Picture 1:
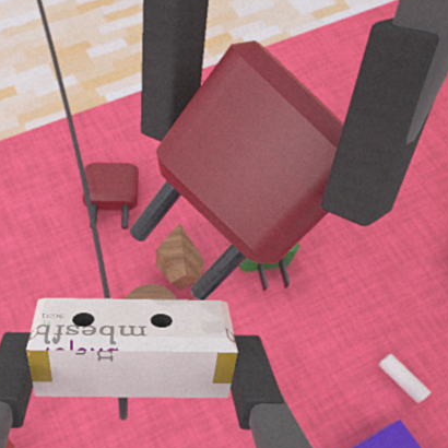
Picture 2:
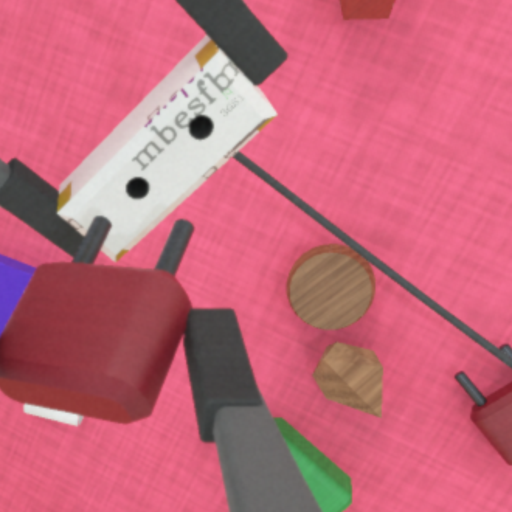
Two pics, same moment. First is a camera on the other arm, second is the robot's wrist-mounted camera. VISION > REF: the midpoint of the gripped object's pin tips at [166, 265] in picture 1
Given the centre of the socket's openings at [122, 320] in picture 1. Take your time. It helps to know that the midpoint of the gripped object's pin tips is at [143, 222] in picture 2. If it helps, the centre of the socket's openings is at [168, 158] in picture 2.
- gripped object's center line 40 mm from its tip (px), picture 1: [298, 112]
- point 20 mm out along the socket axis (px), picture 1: [122, 249]
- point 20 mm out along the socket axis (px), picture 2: [177, 196]
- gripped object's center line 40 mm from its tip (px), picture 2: [67, 384]
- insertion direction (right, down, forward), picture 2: [0.00, -0.58, 0.82]
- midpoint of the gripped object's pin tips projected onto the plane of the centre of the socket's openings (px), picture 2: [139, 192]
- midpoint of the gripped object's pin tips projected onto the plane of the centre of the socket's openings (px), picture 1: [163, 318]
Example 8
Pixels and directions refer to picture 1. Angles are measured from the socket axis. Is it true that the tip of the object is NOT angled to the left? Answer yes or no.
no
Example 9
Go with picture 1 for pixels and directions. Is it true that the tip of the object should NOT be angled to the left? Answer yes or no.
yes
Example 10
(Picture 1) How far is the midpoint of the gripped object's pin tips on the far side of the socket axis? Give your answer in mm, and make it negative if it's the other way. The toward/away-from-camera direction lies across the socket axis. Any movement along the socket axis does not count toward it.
1.2
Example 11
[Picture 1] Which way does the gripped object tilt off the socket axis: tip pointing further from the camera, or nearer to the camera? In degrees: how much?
nearer, 1.4°
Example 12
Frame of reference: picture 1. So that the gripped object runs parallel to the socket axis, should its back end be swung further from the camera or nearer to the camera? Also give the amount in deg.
nearer, 1.4°
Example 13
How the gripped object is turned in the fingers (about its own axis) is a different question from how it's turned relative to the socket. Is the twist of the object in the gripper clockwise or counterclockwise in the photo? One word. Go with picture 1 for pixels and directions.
counterclockwise
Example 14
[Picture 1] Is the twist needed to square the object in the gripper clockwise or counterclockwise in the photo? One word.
clockwise
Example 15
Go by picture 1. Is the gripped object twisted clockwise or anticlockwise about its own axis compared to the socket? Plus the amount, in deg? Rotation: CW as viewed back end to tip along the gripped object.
clockwise, 29.3°
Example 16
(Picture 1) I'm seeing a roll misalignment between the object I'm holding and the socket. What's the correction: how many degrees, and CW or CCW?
29.3° CCW
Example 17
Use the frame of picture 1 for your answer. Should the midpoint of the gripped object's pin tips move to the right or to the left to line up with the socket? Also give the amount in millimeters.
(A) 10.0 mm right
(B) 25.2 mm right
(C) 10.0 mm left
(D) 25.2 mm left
C
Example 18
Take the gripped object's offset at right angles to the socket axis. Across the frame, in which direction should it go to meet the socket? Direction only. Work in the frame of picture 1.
left
